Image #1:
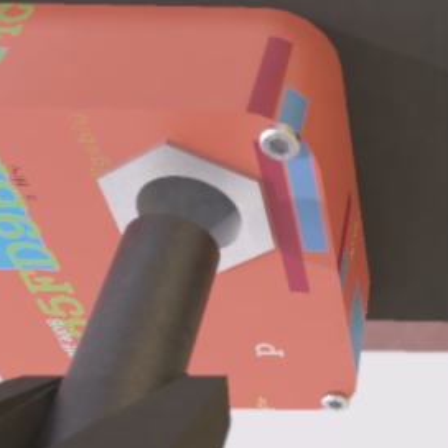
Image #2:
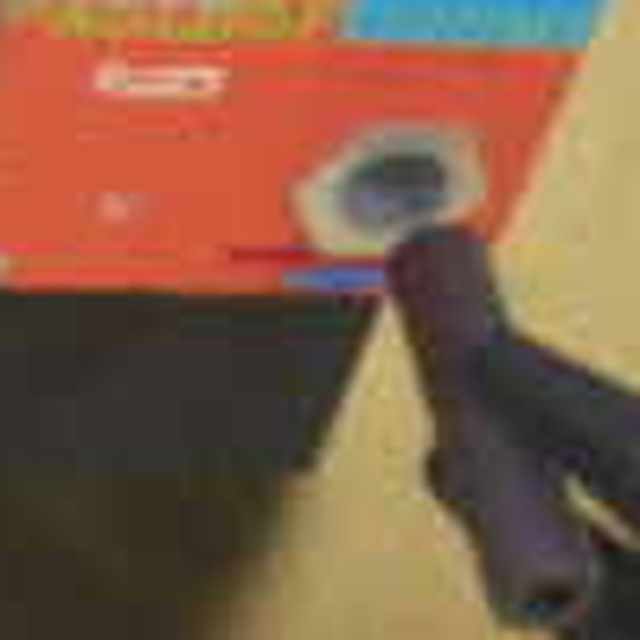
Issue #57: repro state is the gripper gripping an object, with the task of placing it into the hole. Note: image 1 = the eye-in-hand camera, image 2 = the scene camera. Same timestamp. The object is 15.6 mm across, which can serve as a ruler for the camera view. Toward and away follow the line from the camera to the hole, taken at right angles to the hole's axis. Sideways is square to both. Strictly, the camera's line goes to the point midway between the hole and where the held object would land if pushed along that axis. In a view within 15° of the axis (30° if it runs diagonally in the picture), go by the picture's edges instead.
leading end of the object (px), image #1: (172, 247)
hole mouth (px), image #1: (189, 215)
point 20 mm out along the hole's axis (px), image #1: (161, 299)
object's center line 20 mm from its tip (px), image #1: (139, 342)
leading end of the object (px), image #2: (434, 257)
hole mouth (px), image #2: (392, 194)
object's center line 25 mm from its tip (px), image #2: (476, 386)
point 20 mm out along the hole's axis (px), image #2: (423, 293)
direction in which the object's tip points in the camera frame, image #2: [-0.11, -0.72, 0.68]
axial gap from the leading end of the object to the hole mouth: 12 mm
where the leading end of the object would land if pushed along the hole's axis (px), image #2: (415, 199)
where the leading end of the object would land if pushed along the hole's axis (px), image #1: (189, 199)
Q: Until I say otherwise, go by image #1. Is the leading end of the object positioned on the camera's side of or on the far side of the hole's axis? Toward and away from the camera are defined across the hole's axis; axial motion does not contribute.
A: camera's side
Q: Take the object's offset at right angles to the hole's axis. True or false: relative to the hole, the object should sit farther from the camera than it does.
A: True
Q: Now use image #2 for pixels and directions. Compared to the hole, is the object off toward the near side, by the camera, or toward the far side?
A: Toward the far side, 3 mm.
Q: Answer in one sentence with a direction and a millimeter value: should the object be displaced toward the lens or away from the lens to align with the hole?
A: It should be displaced 3 mm toward the lens.
